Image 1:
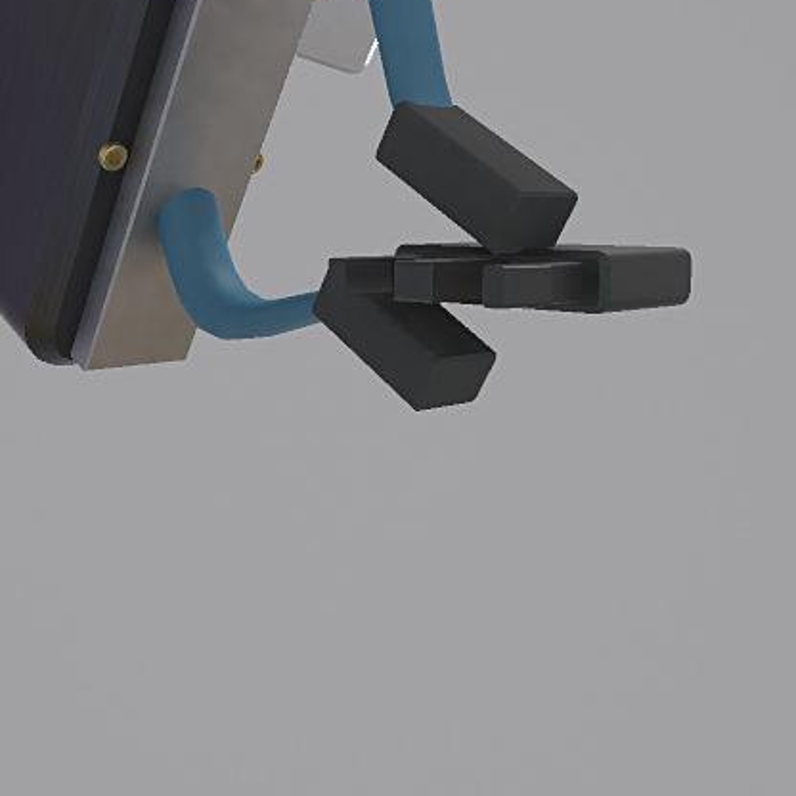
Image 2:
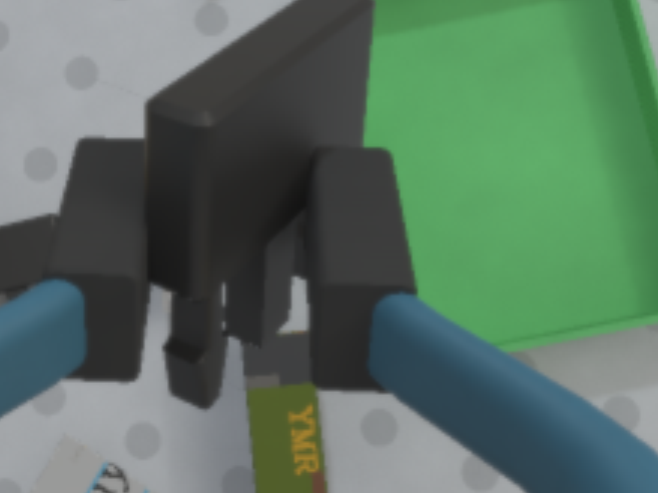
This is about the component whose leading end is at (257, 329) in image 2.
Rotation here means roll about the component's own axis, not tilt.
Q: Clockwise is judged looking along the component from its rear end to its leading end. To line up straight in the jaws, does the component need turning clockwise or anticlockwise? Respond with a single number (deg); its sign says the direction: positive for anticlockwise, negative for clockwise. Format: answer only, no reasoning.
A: 30
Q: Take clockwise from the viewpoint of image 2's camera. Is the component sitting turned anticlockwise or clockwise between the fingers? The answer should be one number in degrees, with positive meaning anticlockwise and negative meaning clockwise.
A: -30
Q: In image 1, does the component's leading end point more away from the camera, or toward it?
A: Toward
